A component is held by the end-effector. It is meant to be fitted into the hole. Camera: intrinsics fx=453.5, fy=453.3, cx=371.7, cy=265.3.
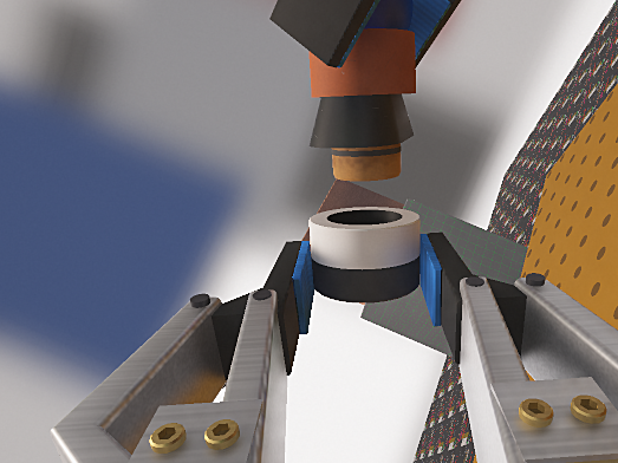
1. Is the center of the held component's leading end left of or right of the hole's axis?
right
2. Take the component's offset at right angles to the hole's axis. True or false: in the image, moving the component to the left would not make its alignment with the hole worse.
True
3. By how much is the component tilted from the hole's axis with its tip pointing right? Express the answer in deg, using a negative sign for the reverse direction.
1.0
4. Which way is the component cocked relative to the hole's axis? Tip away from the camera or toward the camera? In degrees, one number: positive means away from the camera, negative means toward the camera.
2.6
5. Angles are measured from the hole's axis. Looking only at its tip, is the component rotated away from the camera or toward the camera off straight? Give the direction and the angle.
Away from the camera, 2.6°
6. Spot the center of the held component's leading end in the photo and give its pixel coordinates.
(367, 175)
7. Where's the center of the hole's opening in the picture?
(364, 216)
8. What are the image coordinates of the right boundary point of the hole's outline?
(402, 215)
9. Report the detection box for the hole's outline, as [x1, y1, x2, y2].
[326, 209, 402, 225]
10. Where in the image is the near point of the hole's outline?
(364, 225)
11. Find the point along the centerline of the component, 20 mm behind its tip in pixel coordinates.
(364, 112)
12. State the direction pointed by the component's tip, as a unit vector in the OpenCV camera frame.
[0.04, 0.94, 0.35]
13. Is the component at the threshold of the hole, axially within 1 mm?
no
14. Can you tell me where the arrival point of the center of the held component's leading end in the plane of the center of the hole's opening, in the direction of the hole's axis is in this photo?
(368, 215)
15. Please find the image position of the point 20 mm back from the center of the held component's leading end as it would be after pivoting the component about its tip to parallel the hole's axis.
(365, 112)
